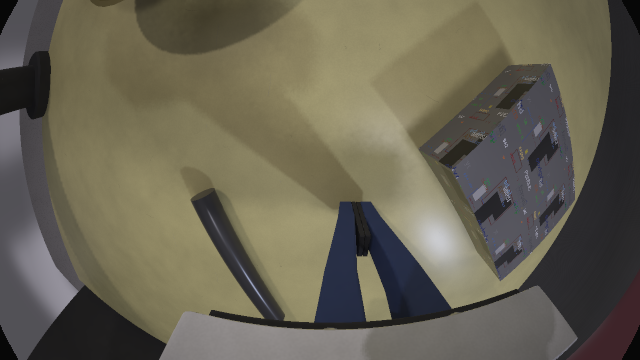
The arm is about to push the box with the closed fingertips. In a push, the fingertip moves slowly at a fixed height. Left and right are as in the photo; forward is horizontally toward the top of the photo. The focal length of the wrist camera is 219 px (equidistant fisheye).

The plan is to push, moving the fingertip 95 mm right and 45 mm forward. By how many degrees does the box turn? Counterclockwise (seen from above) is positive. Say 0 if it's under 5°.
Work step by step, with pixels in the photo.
The push goes from [354, 210] to [494, 145].
In the photo, it goes mostly right.
The center of mass is at [517, 178]. Projected to the push's height, it's at [505, 171].
The push's line passes above the center of mass.
Pushing right, above the center of mass, turns it clockwise.
Answer: -27

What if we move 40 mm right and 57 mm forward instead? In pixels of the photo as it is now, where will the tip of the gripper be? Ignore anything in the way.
[429, 118]
